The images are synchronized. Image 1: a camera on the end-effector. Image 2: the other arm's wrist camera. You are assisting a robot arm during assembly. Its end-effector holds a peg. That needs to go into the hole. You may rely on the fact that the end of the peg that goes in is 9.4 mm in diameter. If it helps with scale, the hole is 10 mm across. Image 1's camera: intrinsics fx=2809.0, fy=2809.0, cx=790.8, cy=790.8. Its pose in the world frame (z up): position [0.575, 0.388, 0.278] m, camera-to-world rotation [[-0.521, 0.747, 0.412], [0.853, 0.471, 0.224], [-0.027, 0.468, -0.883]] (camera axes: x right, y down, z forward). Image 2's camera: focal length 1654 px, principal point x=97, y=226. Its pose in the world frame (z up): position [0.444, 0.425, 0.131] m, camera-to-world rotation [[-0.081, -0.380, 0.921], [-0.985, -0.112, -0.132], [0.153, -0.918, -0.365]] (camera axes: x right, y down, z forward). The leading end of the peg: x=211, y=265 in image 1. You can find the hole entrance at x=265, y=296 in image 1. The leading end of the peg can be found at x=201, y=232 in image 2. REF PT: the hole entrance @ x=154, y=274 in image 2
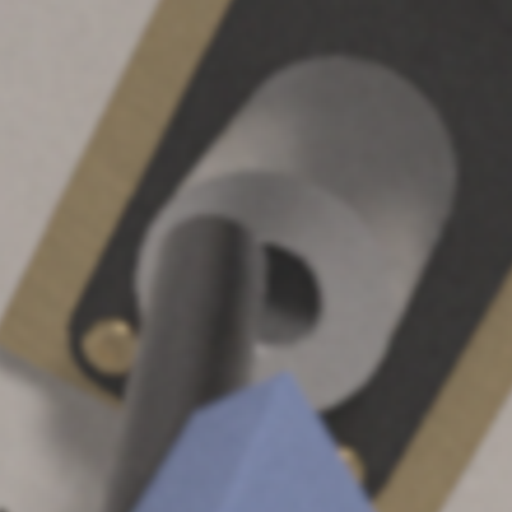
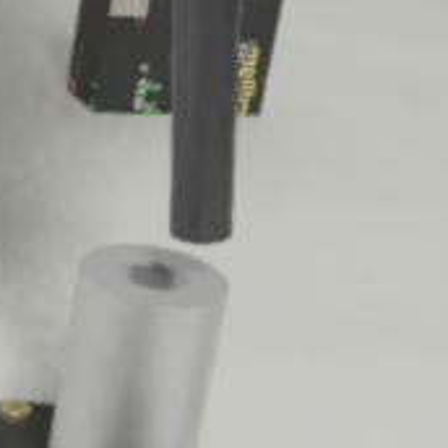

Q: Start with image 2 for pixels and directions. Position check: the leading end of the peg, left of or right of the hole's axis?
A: right

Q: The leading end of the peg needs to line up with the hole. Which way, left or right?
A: left

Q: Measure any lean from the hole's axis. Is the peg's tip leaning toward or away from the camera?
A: It's leaning away from the camera.

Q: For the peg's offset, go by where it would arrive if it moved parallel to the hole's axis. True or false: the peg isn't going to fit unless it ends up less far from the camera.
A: False

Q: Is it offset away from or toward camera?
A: Toward
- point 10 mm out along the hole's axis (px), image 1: x=243, y=332
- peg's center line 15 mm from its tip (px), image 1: x=199, y=334
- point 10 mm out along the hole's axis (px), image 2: x=165, y=213
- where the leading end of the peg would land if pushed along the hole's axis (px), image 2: x=190, y=288
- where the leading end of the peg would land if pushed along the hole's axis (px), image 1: x=233, y=234

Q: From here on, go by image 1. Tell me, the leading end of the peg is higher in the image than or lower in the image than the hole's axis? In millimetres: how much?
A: 5.7 mm higher

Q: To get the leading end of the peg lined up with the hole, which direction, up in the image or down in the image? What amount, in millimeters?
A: 5.7 mm down
